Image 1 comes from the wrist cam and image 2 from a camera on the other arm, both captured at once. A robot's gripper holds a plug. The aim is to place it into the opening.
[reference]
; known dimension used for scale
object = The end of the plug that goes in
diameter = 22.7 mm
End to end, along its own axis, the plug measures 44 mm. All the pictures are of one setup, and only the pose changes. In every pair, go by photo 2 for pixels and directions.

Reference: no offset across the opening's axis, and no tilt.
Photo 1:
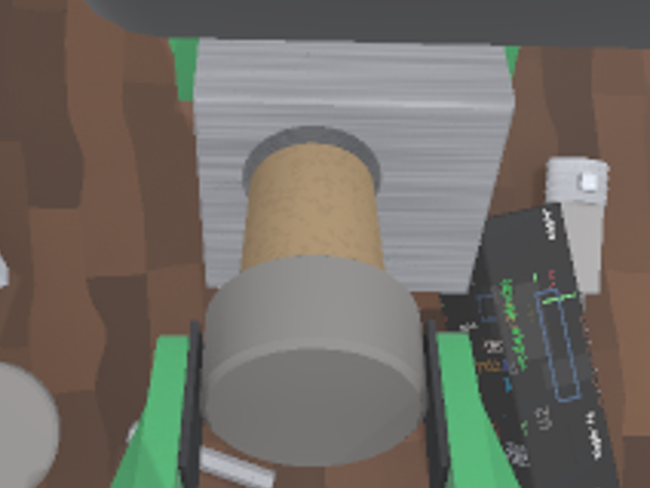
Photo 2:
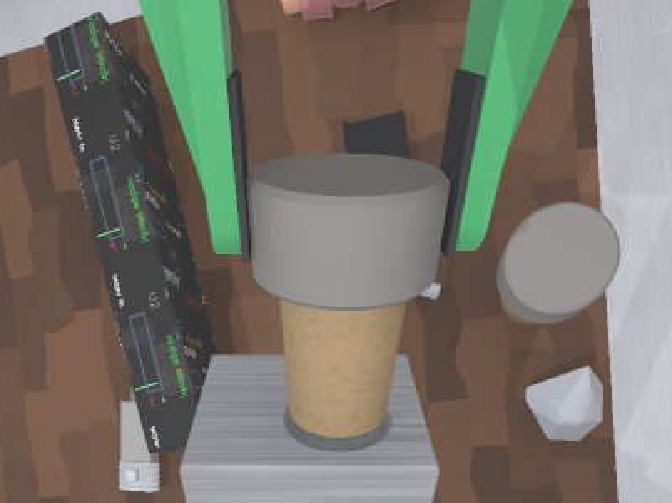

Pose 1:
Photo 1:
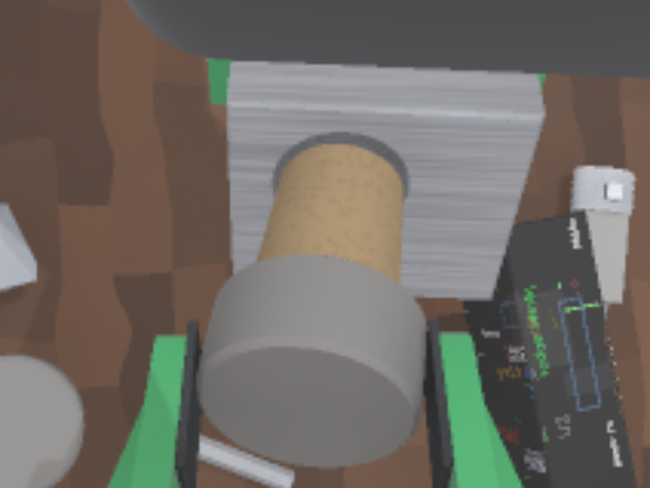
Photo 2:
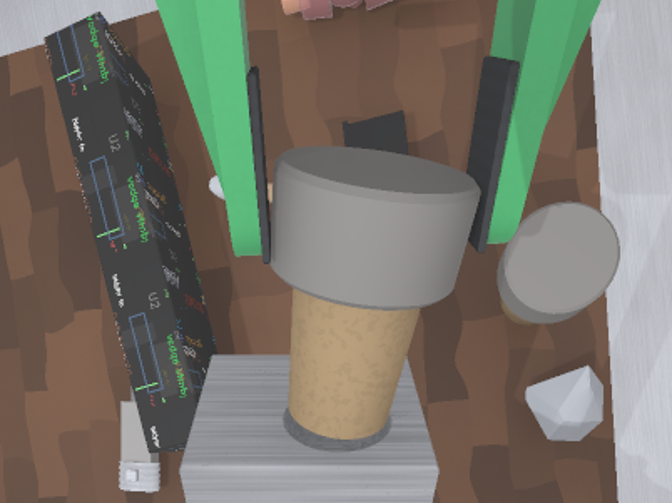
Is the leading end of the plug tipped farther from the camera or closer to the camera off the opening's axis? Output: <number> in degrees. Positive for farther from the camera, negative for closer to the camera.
-1
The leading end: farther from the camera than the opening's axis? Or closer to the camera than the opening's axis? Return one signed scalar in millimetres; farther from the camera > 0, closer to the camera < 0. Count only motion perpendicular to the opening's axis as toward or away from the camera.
-2.1
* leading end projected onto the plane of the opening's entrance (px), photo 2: [337, 424]

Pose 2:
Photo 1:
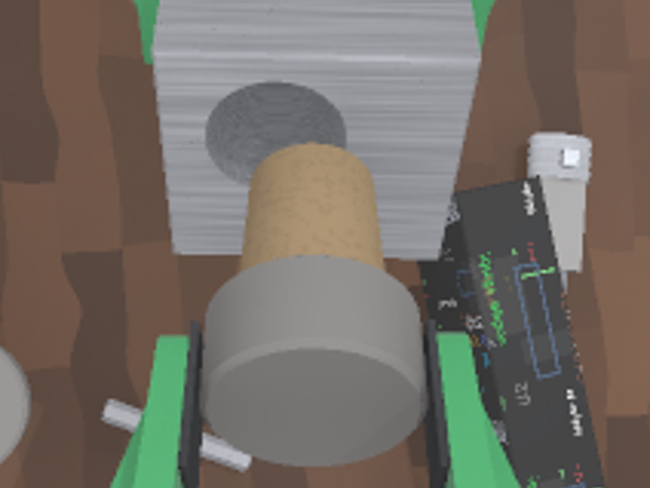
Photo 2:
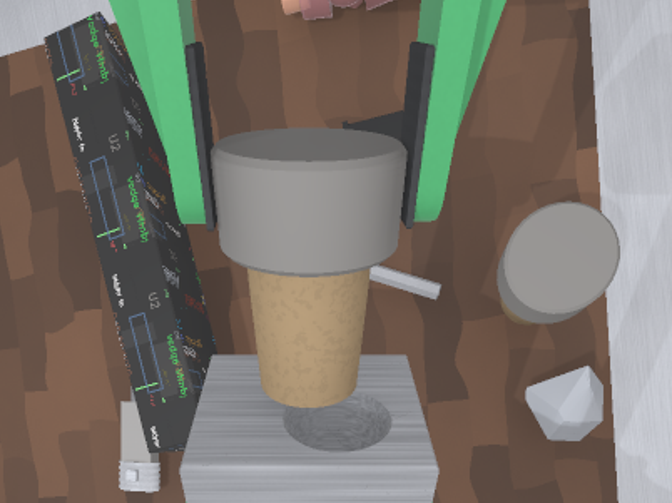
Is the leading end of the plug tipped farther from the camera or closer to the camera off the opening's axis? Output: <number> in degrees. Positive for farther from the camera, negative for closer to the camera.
0
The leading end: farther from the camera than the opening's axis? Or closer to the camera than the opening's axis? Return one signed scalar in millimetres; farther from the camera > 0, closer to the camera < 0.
5.9
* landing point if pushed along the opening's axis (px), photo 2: [308, 402]

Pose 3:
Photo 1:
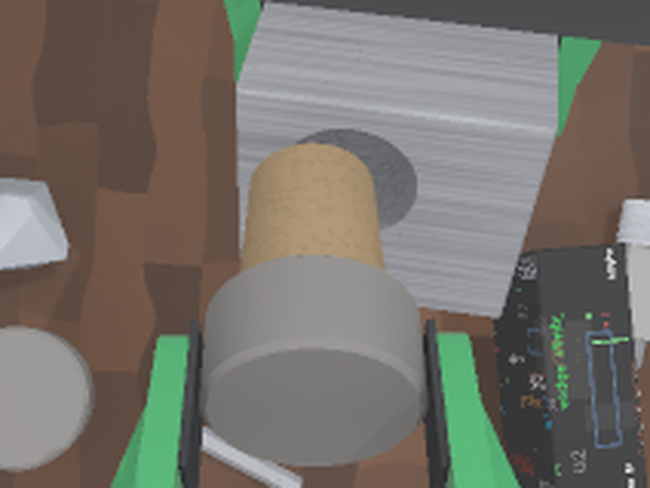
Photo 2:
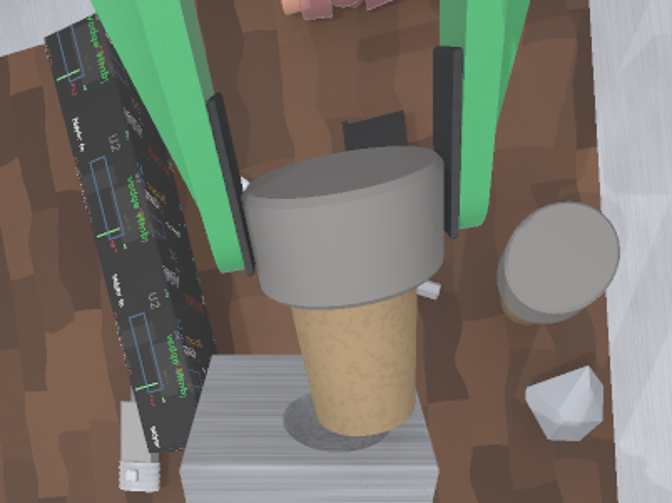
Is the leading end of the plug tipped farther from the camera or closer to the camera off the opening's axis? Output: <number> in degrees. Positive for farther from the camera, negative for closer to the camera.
0
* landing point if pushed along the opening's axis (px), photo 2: [363, 419]

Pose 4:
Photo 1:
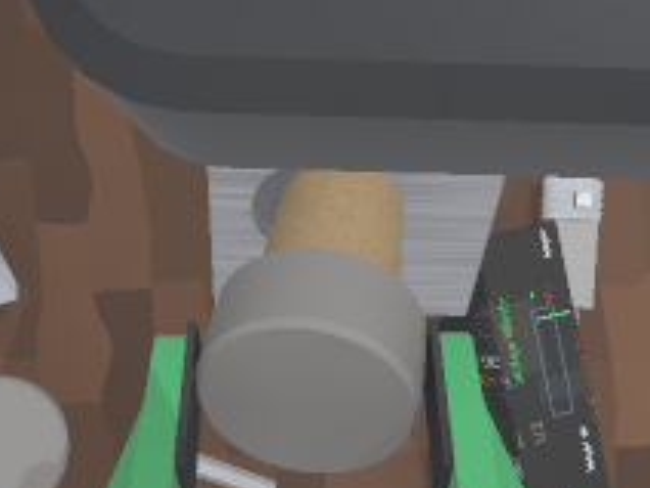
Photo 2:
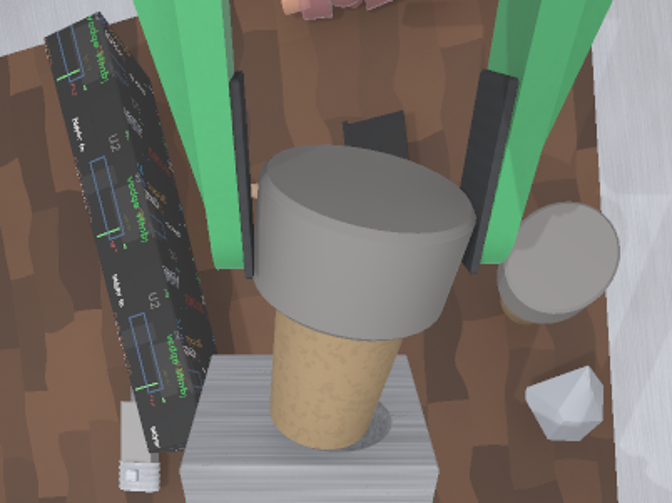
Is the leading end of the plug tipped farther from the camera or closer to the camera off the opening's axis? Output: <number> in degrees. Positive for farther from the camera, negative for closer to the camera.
7
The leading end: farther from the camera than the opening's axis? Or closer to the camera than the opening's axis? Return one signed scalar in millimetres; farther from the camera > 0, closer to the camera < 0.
-3.6
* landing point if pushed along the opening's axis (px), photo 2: [319, 427]

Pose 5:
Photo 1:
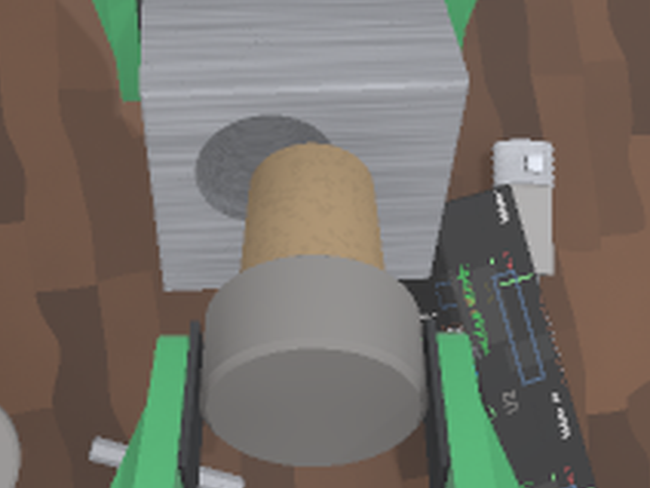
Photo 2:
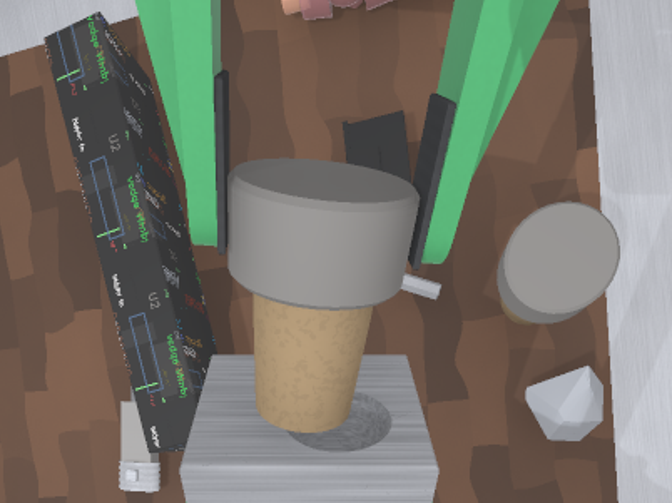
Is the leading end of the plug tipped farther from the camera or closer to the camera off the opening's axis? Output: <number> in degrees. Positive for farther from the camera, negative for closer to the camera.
-1
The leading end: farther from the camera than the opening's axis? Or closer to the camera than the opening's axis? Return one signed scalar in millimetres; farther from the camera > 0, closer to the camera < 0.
3.4
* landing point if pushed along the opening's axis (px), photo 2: [303, 409]
